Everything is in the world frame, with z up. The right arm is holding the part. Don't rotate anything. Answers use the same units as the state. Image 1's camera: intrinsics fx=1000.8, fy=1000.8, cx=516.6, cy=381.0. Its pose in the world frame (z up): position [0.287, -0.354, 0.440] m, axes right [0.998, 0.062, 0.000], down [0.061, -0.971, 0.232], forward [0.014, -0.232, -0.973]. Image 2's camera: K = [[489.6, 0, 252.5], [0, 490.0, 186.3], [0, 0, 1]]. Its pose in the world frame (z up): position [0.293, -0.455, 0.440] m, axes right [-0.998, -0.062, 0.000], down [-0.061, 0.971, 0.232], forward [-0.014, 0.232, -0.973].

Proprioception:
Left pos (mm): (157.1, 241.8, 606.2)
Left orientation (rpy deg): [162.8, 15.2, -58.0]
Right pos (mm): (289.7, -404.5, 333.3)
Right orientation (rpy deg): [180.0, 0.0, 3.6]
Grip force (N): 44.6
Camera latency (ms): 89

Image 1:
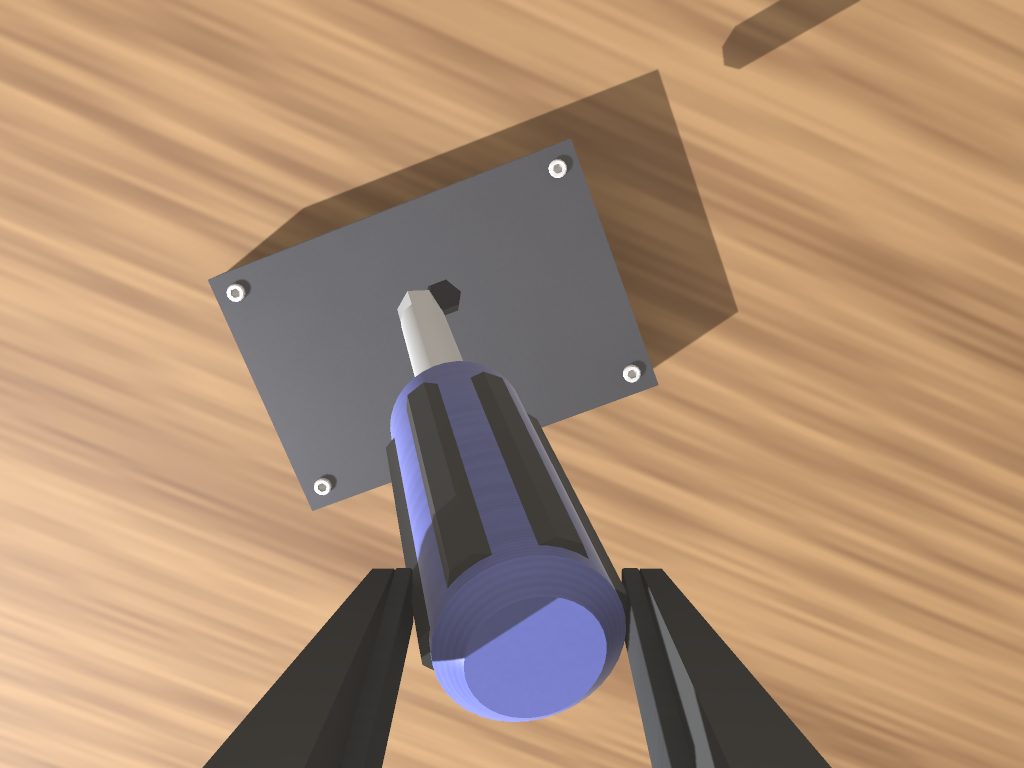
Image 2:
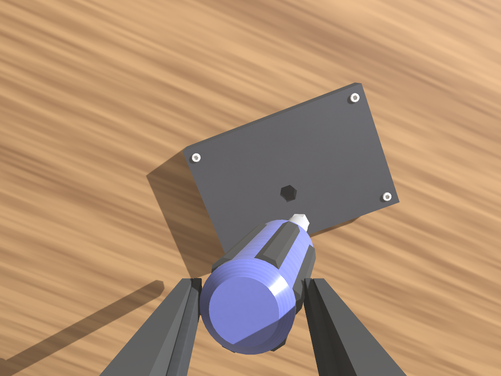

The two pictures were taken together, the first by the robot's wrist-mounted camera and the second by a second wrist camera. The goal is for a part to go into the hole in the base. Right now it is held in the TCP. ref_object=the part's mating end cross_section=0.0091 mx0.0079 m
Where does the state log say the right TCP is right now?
(289.7, -404.5, 333.3)
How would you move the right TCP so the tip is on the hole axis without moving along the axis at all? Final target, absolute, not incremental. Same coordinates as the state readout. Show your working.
Now at (289.7, -404.5, 333.3)
Move by (2.7, -3.7, 0.0)
x: 289.7 + 2.7 = 292.4
y: -404.5 - 3.7 = -408.2
z: 333.3 + 0.0 = 333.3
Answer: (292.4, -408.2, 333.3)
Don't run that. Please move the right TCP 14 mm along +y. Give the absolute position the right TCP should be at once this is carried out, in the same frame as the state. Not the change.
(289.7, -390.5, 333.3)
